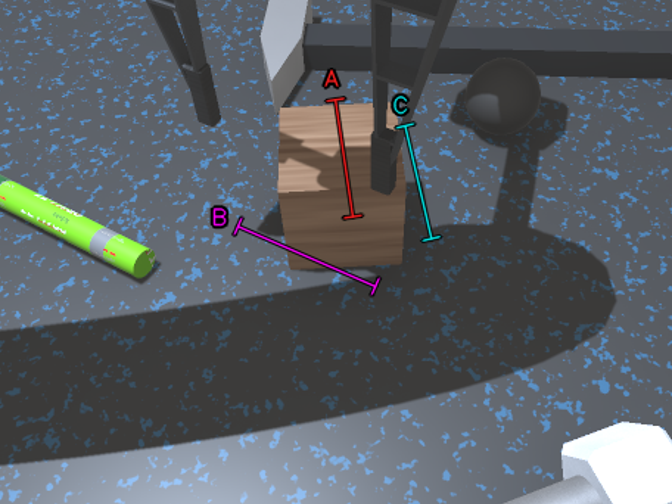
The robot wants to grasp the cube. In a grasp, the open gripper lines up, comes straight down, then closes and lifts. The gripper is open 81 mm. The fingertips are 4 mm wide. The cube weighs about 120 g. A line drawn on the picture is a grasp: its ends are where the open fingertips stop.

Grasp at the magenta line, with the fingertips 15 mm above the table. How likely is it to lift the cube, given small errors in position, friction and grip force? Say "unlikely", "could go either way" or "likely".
unlikely
